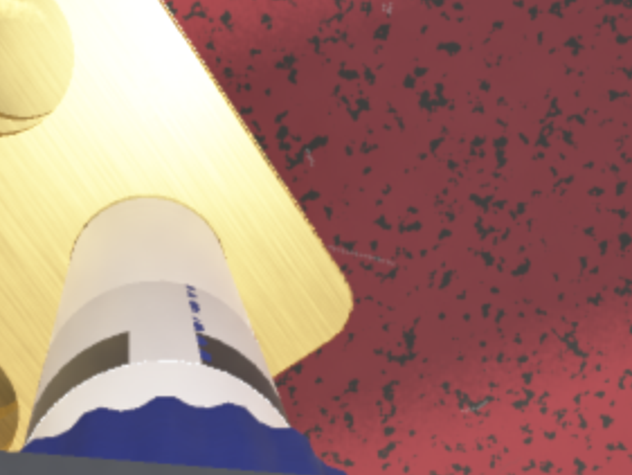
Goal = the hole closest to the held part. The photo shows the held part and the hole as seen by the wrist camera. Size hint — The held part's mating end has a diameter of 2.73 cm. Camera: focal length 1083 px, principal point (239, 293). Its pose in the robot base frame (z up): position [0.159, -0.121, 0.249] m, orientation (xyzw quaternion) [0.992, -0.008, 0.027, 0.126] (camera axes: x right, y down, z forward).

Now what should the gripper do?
Tilt the held part's tail end 2° left, pivoting on its tip. Then guide it straight in.
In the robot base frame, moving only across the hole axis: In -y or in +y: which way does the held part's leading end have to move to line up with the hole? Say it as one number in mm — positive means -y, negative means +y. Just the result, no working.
0.1
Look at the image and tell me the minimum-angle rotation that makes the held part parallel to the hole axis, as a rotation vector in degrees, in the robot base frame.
[0, -2, 0]
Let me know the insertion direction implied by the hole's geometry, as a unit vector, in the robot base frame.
[0.00, 0.00, -1.00]
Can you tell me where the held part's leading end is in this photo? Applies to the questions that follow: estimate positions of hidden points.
(147, 274)
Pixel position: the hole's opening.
(148, 272)
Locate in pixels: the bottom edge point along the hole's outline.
(149, 347)
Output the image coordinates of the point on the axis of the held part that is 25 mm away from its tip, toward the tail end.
(150, 311)
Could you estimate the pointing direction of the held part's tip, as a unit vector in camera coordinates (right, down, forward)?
[-0.10, -0.25, 0.96]
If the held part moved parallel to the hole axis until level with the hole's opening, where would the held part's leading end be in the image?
(148, 272)
